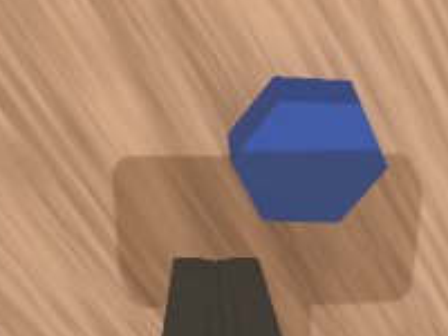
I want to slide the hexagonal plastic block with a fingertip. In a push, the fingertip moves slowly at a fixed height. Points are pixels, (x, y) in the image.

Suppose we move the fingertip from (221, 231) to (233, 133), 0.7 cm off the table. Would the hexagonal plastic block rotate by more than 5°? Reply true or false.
true
